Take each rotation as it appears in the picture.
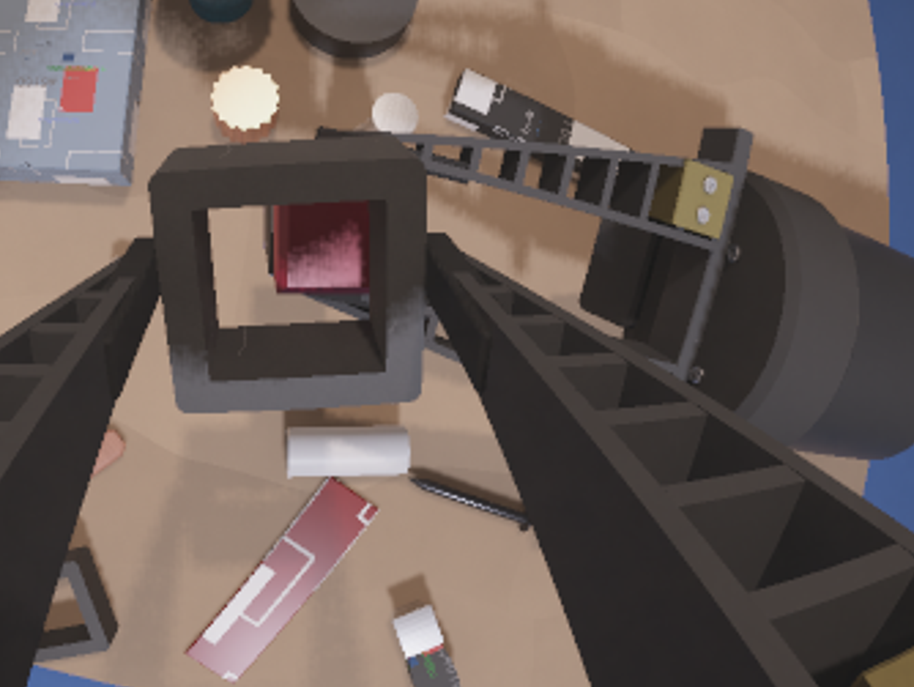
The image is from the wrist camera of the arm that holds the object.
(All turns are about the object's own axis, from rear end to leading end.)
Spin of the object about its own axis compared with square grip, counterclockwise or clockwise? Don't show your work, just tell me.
Counterclockwise
